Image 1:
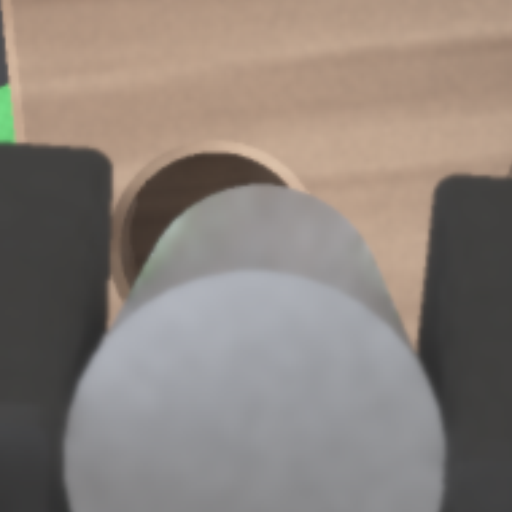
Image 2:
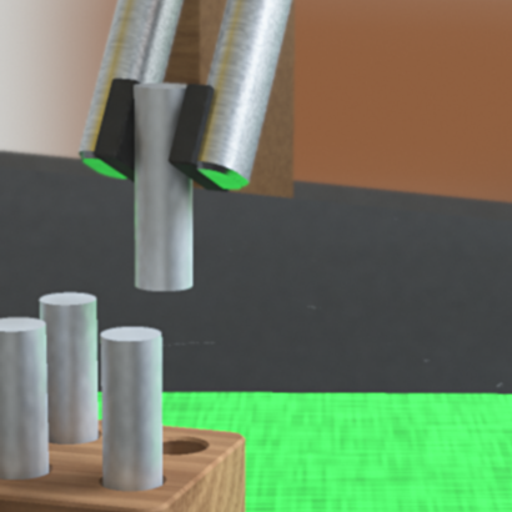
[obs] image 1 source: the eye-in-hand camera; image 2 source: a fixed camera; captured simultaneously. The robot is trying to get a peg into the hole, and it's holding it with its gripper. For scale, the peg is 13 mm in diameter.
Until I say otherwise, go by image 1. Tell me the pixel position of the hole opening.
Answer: [215, 248]
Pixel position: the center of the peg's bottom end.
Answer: [261, 306]
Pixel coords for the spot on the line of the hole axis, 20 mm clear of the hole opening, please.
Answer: [206, 272]
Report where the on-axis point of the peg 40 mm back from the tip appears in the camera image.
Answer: [255, 428]
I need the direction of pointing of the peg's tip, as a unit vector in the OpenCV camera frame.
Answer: [0.06, -0.06, 1.00]
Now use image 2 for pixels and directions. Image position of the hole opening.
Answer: [177, 445]
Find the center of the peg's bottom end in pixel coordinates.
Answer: [163, 285]
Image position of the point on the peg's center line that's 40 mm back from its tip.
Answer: [163, 114]
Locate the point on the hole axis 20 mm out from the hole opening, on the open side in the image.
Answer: [177, 364]
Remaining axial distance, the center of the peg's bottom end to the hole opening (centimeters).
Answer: 3.86 cm
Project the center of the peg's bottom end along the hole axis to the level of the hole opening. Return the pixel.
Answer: [164, 443]
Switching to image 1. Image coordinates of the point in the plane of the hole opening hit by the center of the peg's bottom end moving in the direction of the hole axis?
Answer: [266, 252]
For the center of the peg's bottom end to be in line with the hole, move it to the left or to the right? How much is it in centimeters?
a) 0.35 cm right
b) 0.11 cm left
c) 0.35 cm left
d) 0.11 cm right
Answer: c
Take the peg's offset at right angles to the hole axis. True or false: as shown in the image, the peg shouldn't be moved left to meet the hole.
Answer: False
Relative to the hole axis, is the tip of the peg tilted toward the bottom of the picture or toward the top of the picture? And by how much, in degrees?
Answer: up, 1°
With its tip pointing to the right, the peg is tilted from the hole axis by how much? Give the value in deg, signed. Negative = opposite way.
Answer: 0
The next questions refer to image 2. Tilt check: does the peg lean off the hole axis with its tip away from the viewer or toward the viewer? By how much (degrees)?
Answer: toward, 1°
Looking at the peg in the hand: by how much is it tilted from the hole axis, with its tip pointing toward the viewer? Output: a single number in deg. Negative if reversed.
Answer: 1
